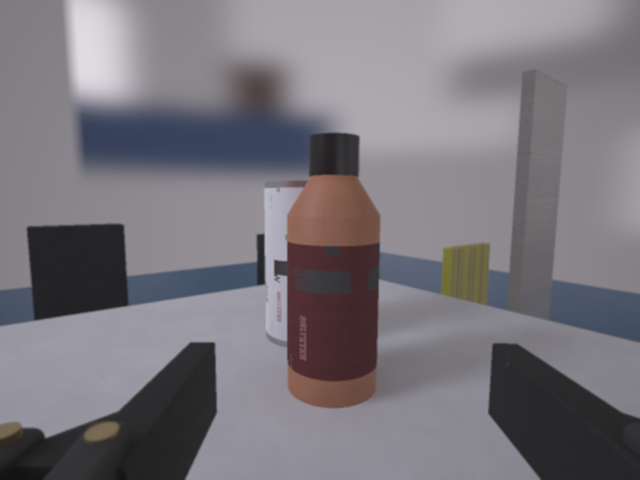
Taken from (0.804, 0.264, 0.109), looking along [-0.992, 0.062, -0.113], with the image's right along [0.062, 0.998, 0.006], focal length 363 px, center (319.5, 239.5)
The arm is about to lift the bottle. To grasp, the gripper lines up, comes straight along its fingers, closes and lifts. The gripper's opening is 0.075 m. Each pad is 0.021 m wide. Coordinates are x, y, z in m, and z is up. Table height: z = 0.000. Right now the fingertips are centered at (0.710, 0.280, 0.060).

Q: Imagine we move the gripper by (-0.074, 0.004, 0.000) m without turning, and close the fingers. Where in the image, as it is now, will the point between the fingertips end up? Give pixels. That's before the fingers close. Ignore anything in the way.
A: (338, 301)

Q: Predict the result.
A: The fingers miss it, and close on air.
